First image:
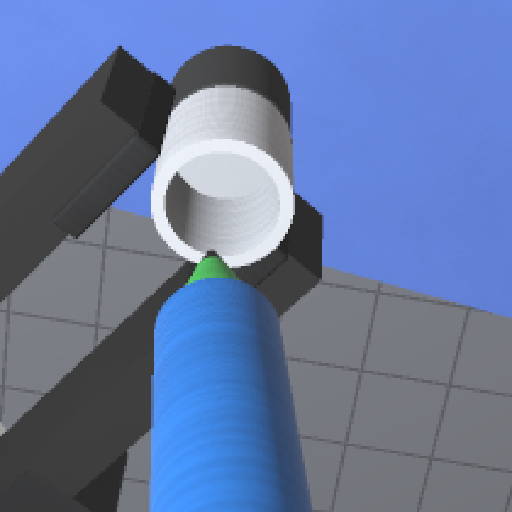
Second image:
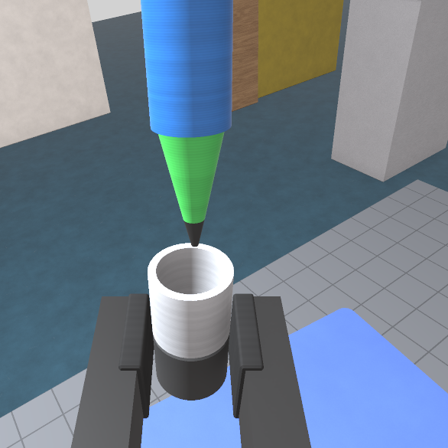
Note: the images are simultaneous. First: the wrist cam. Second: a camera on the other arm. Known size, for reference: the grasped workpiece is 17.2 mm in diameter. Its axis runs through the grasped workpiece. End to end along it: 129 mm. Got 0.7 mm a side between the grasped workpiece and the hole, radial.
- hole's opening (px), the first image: (222, 205)
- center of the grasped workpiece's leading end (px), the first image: (211, 254)
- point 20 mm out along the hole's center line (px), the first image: (218, 265)
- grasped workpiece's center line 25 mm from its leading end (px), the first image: (216, 321)
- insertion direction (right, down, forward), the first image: [0.00, -0.51, 0.86]
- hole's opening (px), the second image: (190, 269)
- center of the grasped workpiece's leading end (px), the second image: (194, 245)
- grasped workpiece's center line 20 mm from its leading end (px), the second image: (192, 168)
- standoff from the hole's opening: 11 mm
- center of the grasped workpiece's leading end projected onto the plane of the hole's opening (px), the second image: (194, 278)
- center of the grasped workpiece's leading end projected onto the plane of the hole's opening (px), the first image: (213, 223)
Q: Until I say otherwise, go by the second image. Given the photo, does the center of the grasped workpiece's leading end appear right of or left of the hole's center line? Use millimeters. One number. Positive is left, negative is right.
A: -1
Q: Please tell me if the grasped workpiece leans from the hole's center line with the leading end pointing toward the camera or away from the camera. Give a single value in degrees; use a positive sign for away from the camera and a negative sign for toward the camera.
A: -7.3
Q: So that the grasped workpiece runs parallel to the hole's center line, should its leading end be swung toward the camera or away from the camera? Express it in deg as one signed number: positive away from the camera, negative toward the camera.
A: +7.3
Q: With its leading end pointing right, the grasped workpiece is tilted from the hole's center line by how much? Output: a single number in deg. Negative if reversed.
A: +1.5
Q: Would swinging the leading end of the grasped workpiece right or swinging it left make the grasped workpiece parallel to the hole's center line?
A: left
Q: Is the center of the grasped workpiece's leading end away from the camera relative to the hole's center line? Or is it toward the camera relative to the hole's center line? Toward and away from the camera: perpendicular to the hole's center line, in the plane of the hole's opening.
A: toward
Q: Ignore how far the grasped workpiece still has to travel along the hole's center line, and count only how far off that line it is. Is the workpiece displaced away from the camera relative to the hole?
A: No
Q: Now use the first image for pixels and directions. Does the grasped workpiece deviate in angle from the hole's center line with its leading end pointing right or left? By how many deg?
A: 3.3 deg left
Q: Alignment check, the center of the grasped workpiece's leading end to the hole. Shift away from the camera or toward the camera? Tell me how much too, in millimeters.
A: 3 mm toward
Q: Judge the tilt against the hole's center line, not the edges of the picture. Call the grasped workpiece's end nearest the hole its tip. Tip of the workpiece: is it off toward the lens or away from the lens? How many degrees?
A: Away from the lens, 6.7°
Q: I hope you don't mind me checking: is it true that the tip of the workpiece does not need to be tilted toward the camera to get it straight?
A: No
